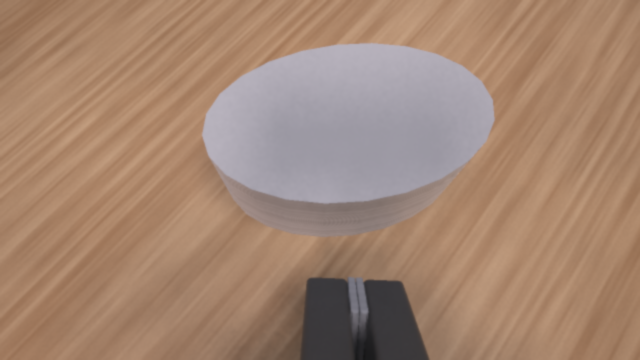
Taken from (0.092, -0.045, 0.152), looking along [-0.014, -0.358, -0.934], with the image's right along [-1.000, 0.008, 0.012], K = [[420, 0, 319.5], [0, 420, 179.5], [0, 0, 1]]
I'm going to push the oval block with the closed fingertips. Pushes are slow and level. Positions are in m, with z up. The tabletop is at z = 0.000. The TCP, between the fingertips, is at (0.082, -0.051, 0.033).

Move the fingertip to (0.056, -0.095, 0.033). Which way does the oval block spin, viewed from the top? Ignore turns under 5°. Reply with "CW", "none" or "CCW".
CCW

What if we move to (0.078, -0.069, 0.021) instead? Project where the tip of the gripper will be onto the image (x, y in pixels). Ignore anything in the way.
(358, 257)
